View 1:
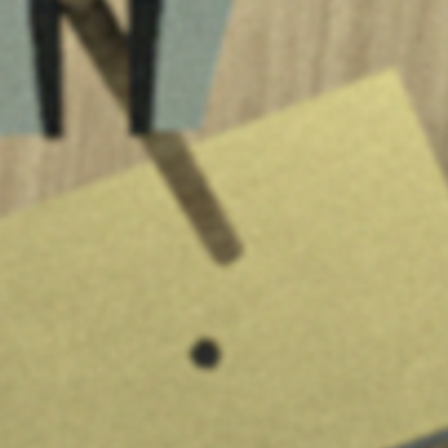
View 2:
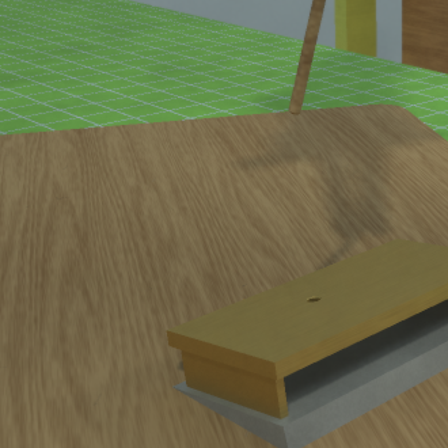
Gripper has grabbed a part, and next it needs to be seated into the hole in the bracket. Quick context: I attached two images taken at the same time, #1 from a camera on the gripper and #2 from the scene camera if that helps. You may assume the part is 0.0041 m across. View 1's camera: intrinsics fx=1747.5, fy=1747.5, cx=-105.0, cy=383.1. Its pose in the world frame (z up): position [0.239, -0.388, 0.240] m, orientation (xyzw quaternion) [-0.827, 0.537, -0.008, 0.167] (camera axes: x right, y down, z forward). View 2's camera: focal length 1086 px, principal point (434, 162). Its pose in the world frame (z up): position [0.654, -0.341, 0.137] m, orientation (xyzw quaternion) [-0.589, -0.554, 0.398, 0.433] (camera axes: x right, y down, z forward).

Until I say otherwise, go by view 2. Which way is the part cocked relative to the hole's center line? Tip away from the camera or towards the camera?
away

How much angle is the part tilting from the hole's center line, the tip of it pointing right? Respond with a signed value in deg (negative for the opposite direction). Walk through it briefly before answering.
Tip at (294, 113)
30 mm back along its center line: (313, 24)
If it were straight, that would be at (282, 21)
The difference has a component of 31.1 px right
At about 3.14 px/mm, that's 31.1 / 3.14 = 9.9 mm
Its tail end leans asin(9.9 / 30) = 19° that way, so its tip points left
Answer: -19

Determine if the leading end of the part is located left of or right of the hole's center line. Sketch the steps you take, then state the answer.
Tip at (294, 113), hole at (313, 299)
Gap along the axis ≈ 64.3 mm
Pushed straight in, it lands at (318, 299)
Its miss has a component of 4.6 px right
Scale that way ≈ 2.97 px/mm
Offset = 4.6 / 2.97 = 1.5 mm
Answer: right
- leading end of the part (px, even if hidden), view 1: (227, 251)
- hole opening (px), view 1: (206, 353)
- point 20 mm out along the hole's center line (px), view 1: (214, 330)
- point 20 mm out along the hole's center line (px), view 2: (306, 242)
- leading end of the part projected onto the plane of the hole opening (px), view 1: (198, 345)

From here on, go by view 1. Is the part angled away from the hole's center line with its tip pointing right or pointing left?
right

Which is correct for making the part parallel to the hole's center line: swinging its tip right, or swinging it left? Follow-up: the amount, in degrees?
left, 16 degrees
